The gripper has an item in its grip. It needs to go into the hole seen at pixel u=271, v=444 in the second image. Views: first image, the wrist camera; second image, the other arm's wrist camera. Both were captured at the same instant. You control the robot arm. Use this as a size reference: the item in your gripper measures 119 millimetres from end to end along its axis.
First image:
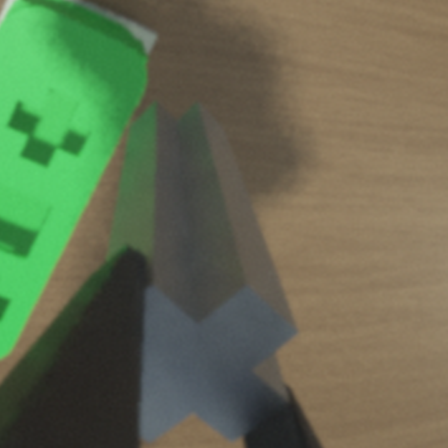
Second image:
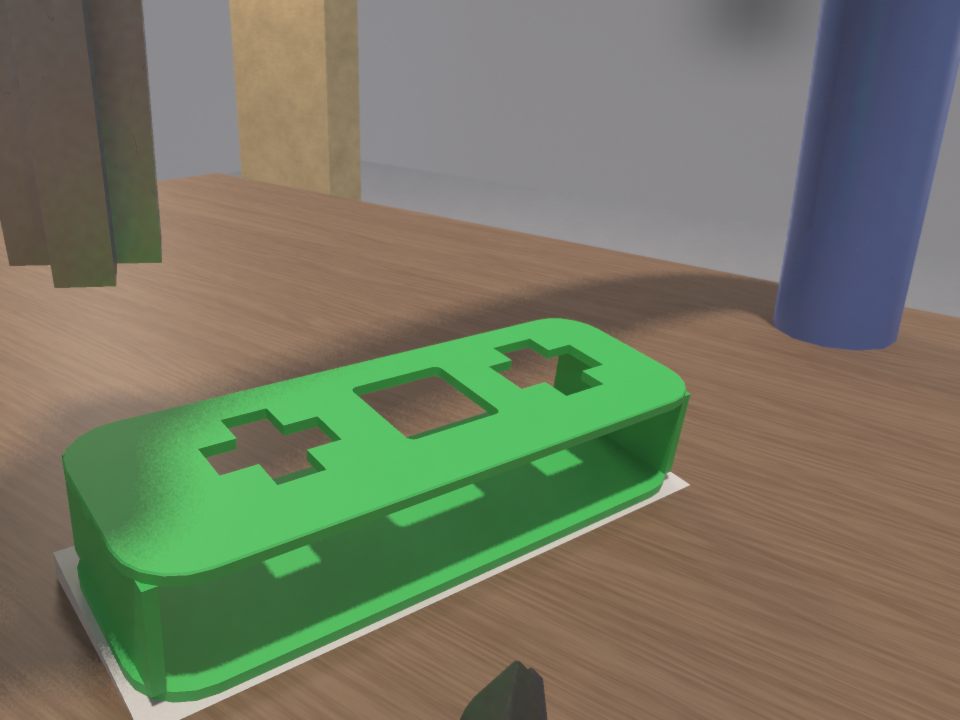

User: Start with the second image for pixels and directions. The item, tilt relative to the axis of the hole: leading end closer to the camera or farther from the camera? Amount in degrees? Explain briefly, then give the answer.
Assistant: If it were straight, the item would be seen about 69° from end-on
It's seen about 60° from end-on
Its tail end leans 69 - 60 = 9° closer to the camera, so its leading end points farther from the camera
Final answer: farther, 9°
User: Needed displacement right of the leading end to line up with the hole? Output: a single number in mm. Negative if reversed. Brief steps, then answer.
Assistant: Leading end at (89, 250), hole at (271, 444)
Gap along the axis ≈ 38.6 mm
Pushed straight in, it lands at (105, 403)
Its miss has a component of 163.4 px left
Scale that way ≈ 4.54 px/mm
Offset = 163.4 / 4.54 = 36.0 mm
Final answer: 36.0
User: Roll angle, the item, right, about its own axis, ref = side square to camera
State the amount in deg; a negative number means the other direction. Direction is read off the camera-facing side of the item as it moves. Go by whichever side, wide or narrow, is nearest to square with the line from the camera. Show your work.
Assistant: Across its leading end, its midline runs from (12, 251) to (161, 249)
Square to the camera, that would run from (12, 255) to (161, 245)
So it's rolled about 6° left
Final answer: -6
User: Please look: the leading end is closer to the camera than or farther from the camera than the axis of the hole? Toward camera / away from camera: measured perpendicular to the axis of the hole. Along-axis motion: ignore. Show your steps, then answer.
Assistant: The second image: leading end at (89, 250), hole at (271, 444)
The first image: leading end at (175, 146), hole at (48, 129)
Let g be the gap along the axis, d the offset away from the second image's camera, and s the offset to the right in the second image
s ≈ -36.0 mm
In the second image it looks 42.9 mm out along the axis: 0.84 g + 0.55 d + 0.06 s = 42.9
In the first image it looks 40.0 mm across the axis (right is positive): 0.81 d - 0.59 s = 40.0
Solving: g = 38.5 mm, d = 23.2 mm
Final answer: farther
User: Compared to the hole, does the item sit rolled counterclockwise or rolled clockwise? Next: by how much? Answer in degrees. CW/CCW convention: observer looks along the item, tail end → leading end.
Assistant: clockwise, 20°
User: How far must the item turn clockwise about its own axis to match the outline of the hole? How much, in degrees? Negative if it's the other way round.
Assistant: -20
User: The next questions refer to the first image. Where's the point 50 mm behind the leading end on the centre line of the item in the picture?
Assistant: (181, 203)
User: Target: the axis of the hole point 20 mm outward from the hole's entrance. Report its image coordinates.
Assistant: (45, 150)
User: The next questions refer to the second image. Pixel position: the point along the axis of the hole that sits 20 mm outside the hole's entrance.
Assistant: (271, 367)
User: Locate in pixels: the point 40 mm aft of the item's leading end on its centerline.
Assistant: (63, 66)
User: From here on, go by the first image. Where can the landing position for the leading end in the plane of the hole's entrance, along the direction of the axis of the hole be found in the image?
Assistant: (162, 104)
